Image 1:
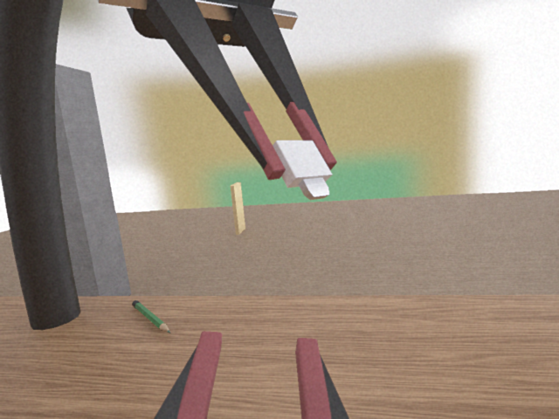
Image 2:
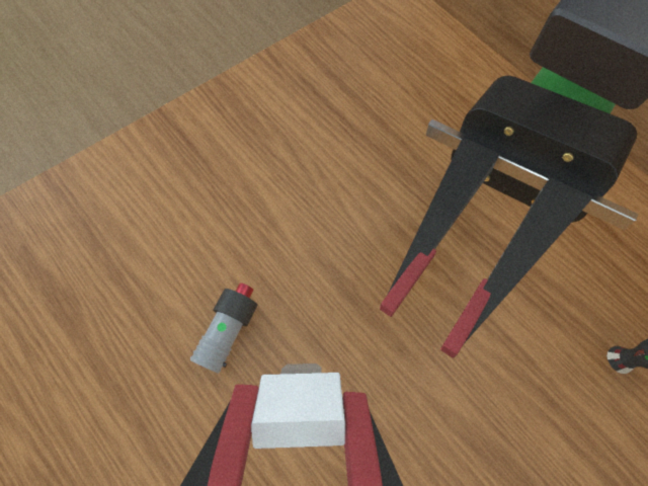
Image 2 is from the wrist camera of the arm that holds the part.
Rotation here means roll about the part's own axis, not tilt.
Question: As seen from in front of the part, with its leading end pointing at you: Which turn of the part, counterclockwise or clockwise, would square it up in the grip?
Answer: counterclockwise
